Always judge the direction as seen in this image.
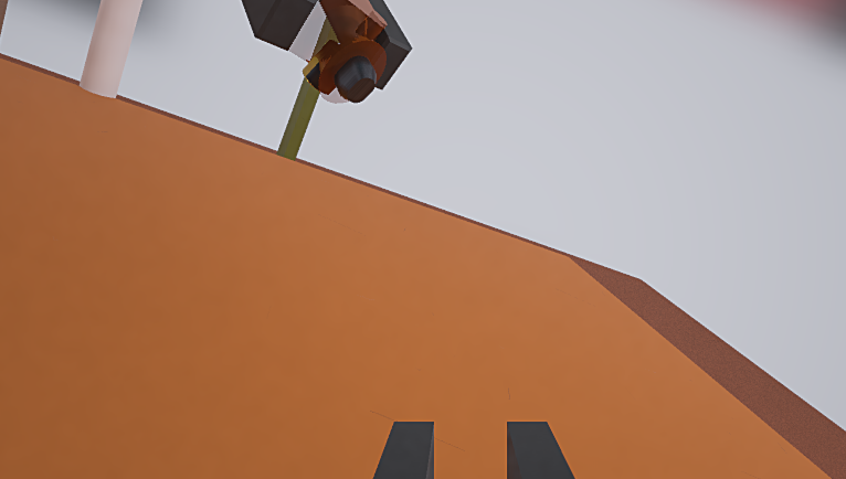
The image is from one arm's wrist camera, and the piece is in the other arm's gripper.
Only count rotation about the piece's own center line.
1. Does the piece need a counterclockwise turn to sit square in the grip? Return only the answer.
Yes
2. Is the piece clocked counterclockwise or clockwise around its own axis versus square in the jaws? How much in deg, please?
Clockwise, 10°
